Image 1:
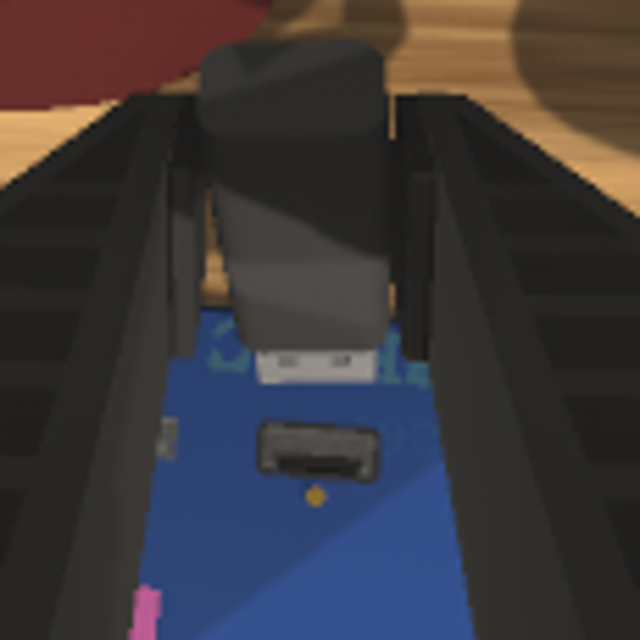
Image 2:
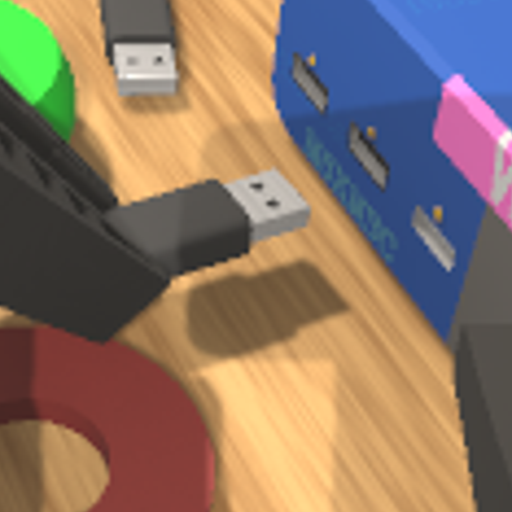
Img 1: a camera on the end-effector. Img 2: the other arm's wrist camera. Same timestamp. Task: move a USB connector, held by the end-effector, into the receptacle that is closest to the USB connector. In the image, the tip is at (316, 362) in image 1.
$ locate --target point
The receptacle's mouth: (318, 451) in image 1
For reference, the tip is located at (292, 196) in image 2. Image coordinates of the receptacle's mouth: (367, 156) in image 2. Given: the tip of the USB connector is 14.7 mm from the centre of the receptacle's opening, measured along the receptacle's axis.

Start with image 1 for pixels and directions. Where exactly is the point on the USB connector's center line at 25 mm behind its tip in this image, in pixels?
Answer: (306, 253)
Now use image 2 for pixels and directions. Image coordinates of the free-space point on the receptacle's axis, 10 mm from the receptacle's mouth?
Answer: (317, 168)
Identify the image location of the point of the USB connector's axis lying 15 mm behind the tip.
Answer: (217, 220)
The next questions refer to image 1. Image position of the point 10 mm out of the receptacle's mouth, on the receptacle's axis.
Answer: (320, 419)
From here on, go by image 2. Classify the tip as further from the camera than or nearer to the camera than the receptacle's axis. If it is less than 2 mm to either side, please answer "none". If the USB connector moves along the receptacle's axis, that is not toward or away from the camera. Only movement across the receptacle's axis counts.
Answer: Further
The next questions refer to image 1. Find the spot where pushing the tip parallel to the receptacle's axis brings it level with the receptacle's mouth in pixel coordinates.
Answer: (313, 412)
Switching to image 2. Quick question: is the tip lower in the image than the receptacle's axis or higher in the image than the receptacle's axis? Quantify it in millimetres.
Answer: 3.7 mm lower
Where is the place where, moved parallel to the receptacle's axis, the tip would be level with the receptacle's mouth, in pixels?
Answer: (366, 178)
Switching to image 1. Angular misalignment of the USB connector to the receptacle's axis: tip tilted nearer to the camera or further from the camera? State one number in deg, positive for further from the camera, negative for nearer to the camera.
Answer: 0
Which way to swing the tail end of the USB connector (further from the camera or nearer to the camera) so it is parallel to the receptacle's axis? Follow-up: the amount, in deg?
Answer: 0°
